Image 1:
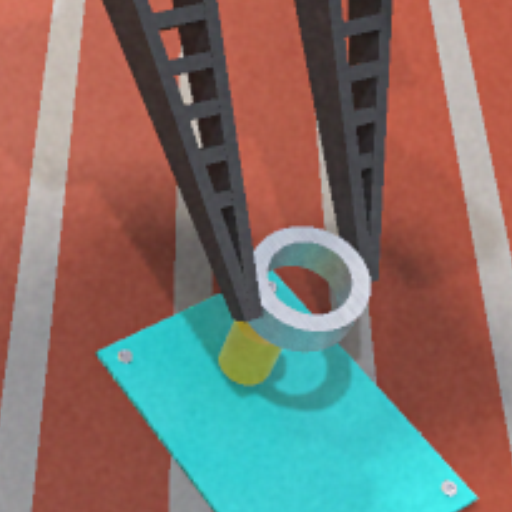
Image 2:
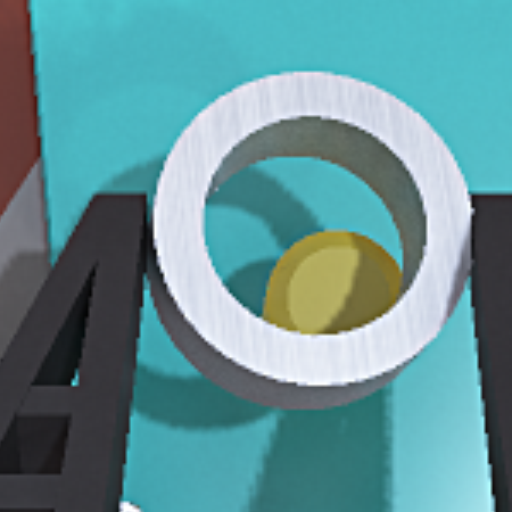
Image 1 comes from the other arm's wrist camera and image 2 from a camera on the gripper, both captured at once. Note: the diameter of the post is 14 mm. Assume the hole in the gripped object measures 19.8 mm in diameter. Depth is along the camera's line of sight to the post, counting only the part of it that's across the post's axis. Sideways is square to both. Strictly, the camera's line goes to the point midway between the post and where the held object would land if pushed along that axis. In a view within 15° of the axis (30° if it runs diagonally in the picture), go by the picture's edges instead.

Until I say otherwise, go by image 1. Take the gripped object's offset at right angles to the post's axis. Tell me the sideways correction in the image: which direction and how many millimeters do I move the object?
Left, 4.6 mm
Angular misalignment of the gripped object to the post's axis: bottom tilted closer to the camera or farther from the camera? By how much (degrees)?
7.9 deg farther
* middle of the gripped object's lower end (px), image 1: (296, 300)
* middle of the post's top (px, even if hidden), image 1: (266, 317)
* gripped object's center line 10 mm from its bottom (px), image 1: (308, 280)
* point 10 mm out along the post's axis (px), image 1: (277, 294)
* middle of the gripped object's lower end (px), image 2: (297, 257)
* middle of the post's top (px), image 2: (339, 298)
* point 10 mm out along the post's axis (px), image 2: (346, 282)
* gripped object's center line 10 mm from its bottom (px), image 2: (313, 227)
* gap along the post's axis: 8.3 mm
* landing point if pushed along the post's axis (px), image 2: (293, 272)
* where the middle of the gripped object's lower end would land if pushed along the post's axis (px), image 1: (286, 320)
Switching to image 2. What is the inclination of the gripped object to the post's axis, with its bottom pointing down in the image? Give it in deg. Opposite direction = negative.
6.0
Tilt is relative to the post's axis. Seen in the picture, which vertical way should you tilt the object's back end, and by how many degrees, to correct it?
Down, 6.0°
